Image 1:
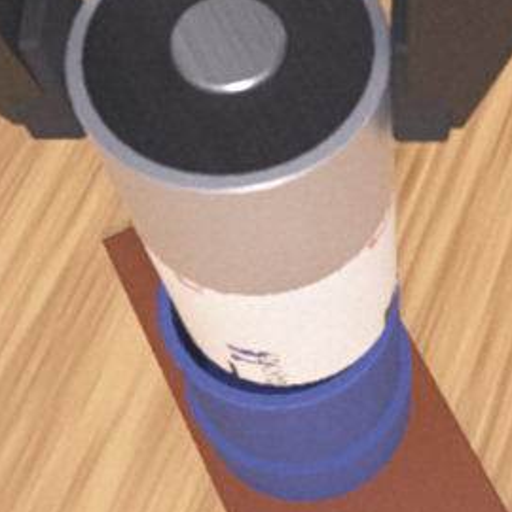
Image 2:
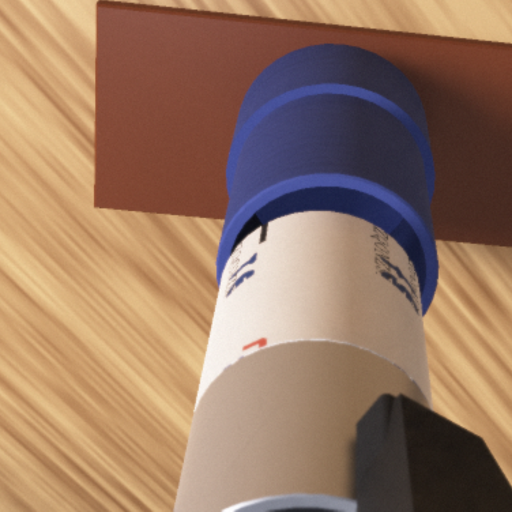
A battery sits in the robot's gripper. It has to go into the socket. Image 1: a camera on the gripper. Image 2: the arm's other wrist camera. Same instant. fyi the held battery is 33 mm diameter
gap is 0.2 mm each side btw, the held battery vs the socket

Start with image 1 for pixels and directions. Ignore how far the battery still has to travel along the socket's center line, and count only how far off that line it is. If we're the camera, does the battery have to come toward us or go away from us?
away from us

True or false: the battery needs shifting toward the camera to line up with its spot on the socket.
False

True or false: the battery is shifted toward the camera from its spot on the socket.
True

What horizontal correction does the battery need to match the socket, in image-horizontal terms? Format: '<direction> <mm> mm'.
left 1.9 mm

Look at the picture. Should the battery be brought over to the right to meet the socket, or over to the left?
left
